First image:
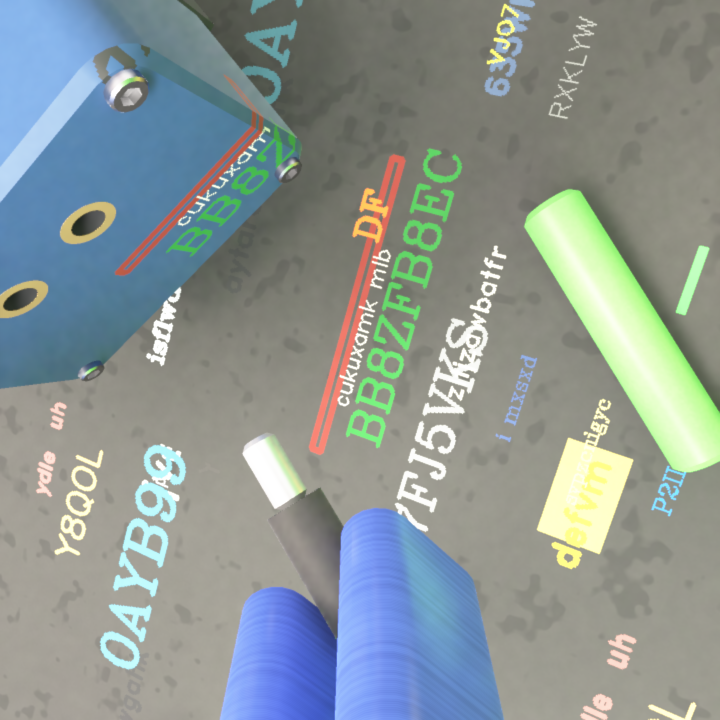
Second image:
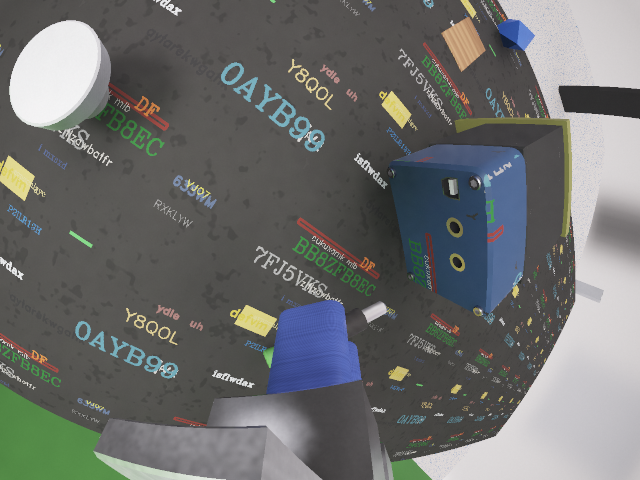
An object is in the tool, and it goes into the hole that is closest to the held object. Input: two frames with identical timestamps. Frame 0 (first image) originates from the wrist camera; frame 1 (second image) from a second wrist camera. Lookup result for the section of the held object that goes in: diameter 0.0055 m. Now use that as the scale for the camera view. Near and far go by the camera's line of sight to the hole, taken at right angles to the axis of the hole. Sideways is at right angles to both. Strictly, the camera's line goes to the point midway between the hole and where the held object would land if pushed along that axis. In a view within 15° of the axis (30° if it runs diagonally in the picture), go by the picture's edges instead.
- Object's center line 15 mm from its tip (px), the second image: [352, 322]

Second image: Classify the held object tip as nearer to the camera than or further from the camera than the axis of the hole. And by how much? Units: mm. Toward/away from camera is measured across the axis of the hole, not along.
Further, 1.9 mm

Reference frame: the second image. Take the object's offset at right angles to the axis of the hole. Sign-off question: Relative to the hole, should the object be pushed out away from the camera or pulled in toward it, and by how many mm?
In toward the camera, 1.9 mm
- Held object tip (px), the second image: [383, 306]
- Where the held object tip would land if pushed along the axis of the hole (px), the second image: [451, 258]
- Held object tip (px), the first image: [256, 439]
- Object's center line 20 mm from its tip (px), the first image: [325, 557]

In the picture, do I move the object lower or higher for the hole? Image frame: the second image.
Move it lower in the picture.

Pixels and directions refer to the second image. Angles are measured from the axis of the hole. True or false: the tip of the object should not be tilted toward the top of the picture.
False
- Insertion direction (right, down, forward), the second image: [0.85, -0.42, 0.31]
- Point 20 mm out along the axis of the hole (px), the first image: [162, 323]
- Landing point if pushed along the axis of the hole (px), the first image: [100, 229]

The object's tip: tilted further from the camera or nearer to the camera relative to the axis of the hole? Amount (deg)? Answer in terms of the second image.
Further, 5°

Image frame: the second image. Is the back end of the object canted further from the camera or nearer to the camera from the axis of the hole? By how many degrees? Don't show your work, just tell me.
Nearer, 5°
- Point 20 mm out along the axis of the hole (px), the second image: [428, 284]
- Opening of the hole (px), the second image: [457, 262]
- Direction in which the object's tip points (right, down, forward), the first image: [-0.52, -0.84, 0.12]
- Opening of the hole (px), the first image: [88, 223]
